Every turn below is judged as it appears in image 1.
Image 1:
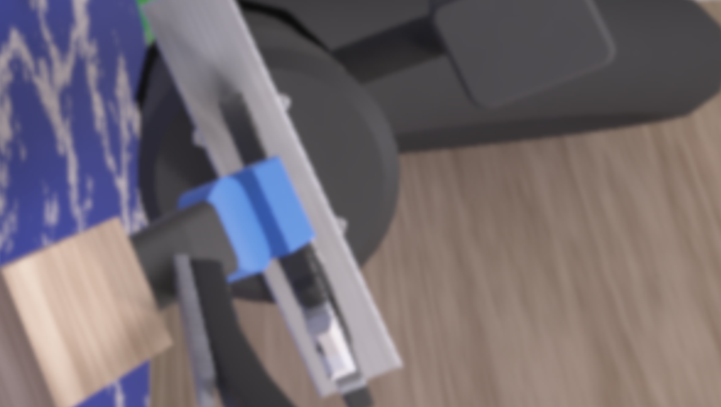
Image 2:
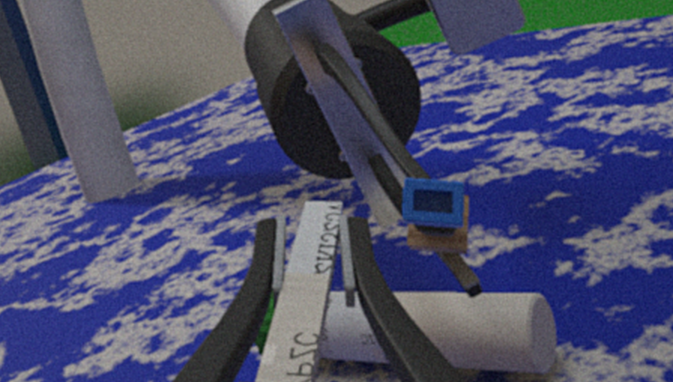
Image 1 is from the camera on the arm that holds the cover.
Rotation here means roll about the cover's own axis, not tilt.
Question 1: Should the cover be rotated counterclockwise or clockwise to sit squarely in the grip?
Clockwise

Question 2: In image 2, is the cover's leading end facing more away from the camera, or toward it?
Toward

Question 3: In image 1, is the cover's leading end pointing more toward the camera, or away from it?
Away
